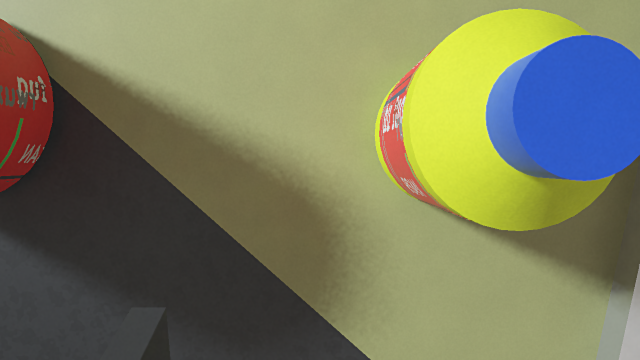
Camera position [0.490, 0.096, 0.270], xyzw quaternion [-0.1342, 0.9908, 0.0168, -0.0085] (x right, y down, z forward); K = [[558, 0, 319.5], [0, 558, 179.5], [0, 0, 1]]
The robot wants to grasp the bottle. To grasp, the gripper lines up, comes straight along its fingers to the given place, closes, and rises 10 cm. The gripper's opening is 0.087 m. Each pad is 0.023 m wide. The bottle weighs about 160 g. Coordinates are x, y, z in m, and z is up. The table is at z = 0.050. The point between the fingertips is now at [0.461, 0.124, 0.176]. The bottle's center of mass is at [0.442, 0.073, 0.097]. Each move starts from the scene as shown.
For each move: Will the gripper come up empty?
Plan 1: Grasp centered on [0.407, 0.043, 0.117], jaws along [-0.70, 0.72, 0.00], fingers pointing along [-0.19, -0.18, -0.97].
Yes.
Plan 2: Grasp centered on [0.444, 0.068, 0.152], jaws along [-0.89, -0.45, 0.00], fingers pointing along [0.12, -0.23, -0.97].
No.
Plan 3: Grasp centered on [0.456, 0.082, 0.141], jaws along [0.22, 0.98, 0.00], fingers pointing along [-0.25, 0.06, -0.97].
No.
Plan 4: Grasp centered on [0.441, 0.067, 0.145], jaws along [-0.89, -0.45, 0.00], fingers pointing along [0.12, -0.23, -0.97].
No.
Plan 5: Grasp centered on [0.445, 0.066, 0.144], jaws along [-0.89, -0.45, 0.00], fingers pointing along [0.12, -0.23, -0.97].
No.
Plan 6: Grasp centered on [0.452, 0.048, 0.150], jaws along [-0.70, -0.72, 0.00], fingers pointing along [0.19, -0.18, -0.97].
Yes.
